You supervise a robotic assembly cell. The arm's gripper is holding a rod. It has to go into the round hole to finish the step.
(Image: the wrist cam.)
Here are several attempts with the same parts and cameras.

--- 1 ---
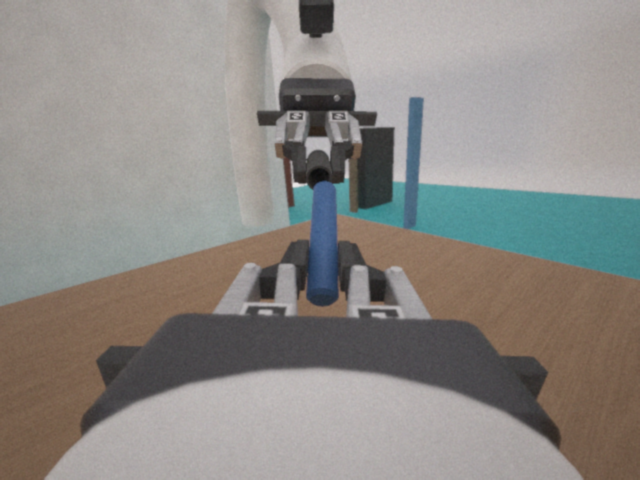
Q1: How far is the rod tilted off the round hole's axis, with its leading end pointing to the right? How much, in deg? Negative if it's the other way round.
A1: 4
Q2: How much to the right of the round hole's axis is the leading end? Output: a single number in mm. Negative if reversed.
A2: 3.1
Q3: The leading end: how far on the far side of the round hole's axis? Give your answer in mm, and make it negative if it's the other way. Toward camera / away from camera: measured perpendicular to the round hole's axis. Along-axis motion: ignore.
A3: 2.8

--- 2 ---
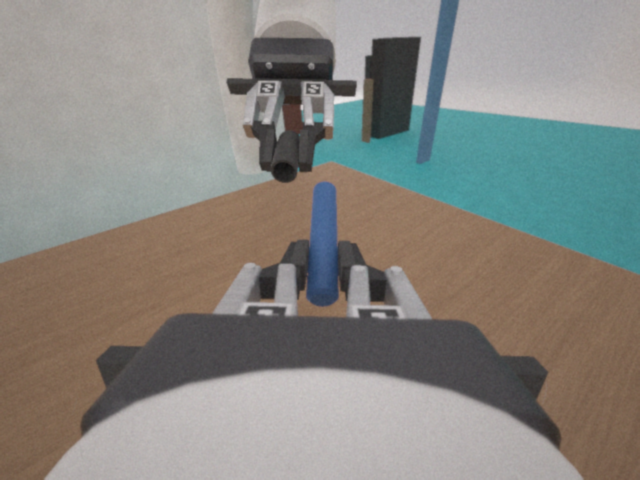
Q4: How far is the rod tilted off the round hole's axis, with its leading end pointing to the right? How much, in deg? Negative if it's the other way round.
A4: 0
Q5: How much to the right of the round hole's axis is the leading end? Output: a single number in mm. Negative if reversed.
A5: 29.7

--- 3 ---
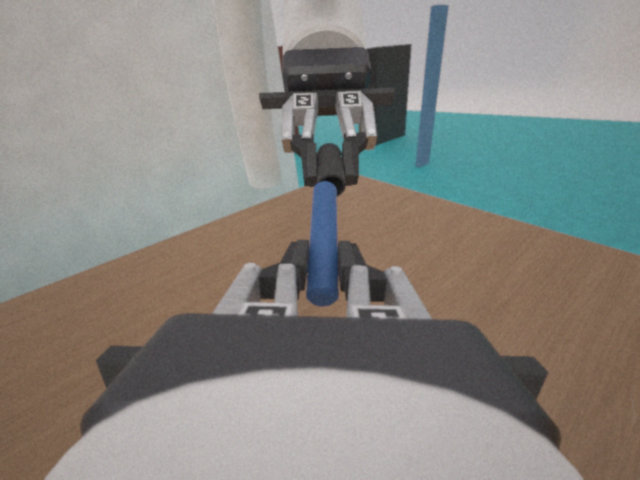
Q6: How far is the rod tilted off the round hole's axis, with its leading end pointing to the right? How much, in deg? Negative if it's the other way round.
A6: 3
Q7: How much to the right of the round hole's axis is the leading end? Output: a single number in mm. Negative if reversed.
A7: -4.7
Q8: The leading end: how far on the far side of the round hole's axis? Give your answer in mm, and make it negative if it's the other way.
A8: 0.7

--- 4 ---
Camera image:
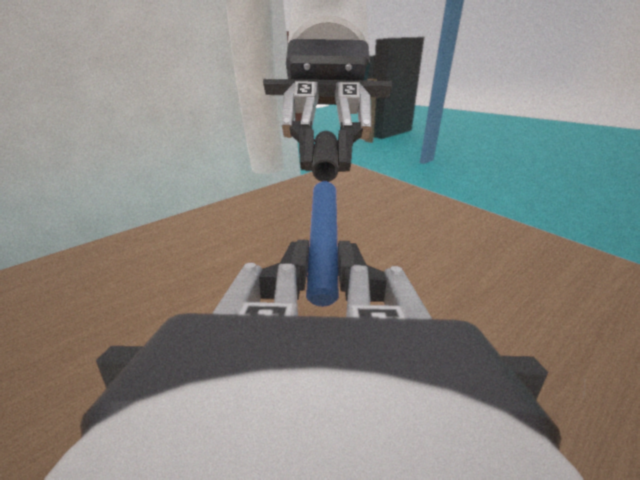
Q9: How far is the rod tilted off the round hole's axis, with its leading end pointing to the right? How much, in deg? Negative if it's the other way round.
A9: 0
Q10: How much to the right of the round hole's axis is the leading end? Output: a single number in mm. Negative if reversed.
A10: 0.0
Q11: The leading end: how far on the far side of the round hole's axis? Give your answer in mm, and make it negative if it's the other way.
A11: 0.0

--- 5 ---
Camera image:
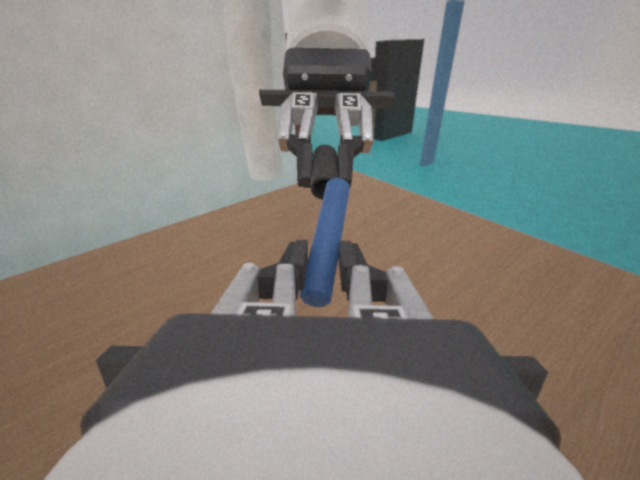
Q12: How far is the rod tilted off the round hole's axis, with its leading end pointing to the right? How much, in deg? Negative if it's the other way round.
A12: 9
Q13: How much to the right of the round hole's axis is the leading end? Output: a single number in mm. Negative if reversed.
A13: 9.7
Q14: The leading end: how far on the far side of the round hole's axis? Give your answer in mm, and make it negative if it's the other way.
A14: -4.9

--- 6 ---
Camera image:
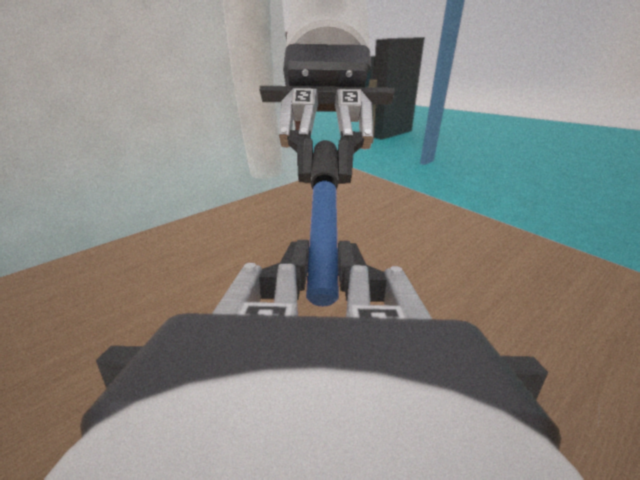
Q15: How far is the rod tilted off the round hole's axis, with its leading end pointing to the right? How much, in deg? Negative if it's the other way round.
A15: 0
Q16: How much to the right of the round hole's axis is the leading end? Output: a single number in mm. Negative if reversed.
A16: 0.1
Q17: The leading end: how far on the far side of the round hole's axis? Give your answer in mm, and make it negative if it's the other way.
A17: -0.1

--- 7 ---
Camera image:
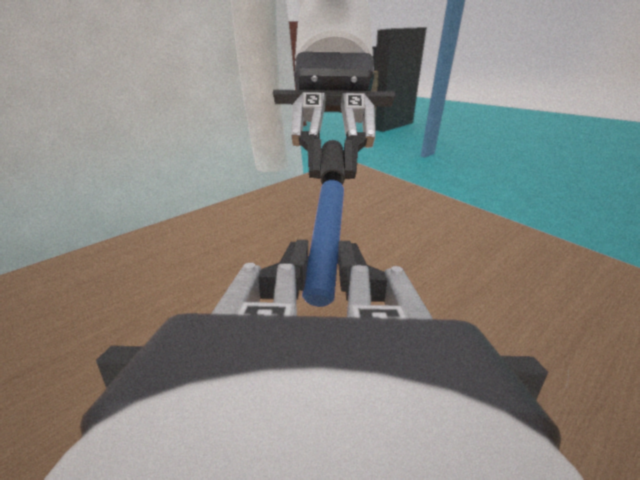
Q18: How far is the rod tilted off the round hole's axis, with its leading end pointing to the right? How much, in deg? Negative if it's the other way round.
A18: 5
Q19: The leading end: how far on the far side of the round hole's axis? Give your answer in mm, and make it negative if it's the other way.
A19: -15.1

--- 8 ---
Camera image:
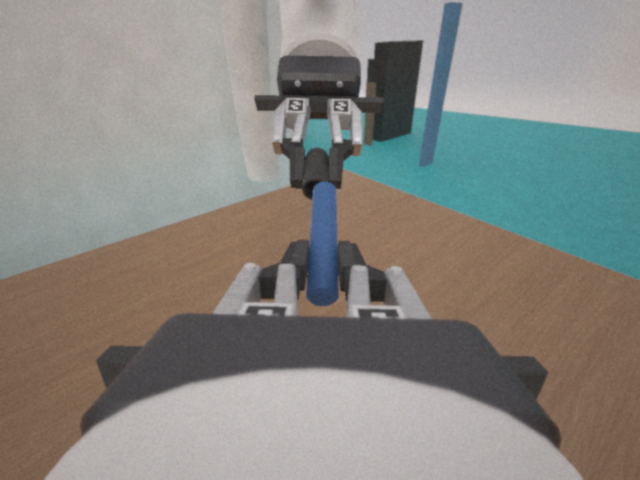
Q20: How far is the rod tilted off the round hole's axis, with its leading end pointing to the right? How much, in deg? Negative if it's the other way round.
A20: 0
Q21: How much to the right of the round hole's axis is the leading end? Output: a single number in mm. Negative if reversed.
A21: 6.7
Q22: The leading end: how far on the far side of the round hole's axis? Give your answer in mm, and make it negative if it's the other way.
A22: -8.3
